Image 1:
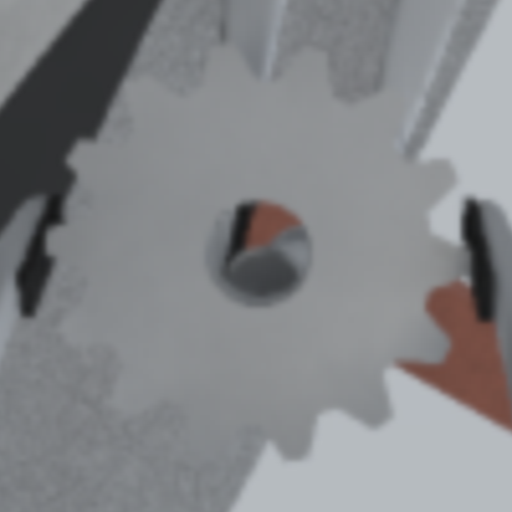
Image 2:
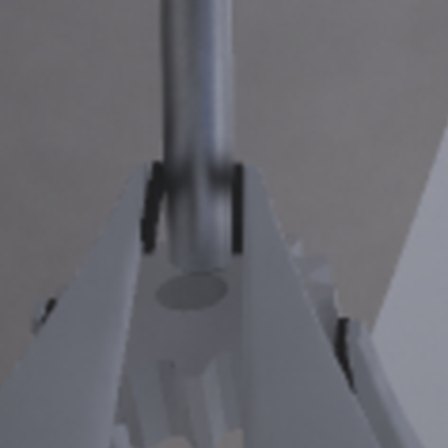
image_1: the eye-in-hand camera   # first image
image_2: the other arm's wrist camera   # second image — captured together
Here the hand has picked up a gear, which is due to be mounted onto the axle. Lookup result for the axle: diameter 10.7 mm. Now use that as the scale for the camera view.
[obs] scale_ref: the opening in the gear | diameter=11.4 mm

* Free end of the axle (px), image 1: (264, 291)
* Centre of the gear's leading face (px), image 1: (260, 247)
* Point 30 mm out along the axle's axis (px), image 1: (228, 306)
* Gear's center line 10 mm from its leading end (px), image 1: (259, 252)
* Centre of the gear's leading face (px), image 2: (191, 291)
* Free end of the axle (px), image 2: (200, 259)
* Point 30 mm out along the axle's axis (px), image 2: (204, 409)
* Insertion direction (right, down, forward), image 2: [0.01, -0.97, -0.26]
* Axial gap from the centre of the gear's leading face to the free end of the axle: 2.8 mm
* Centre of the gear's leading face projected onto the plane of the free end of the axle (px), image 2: (191, 275)
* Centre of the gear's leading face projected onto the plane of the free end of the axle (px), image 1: (263, 247)

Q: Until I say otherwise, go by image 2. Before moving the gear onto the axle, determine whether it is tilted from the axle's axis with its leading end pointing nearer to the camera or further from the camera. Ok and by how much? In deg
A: 0°

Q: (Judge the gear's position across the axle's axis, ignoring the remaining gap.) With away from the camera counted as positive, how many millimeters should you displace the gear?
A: 5.0 mm

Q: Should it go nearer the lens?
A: No

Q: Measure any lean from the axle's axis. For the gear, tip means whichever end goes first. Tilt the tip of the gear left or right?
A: Right

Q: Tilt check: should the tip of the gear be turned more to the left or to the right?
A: right

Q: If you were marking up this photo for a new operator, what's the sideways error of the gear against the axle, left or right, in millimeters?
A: Left, 1.5 mm

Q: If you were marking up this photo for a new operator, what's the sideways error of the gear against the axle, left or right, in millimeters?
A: Left, 1.5 mm
